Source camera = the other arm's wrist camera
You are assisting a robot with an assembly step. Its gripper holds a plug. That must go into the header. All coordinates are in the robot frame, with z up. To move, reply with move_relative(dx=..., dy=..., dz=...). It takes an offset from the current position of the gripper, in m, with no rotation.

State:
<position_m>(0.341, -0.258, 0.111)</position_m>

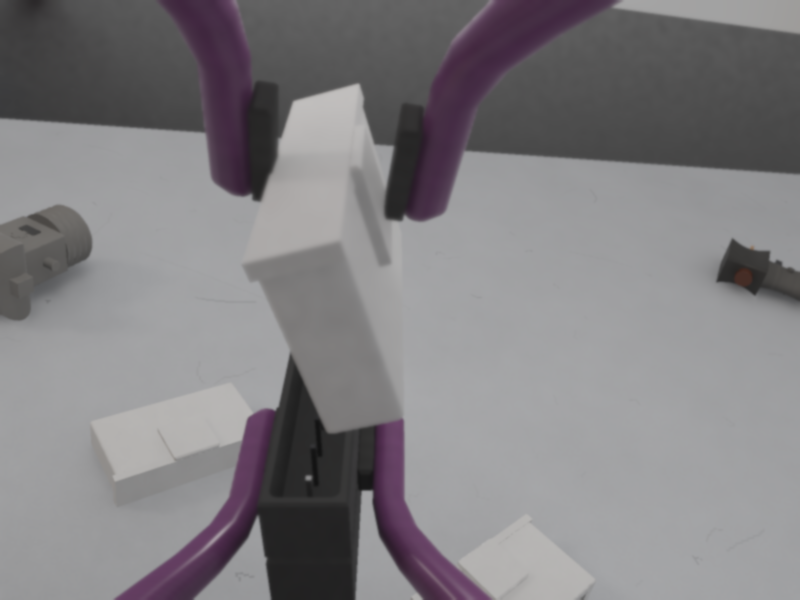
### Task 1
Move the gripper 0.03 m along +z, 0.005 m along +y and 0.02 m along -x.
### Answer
move_relative(dx=-0.020, dy=0.005, dz=0.030)
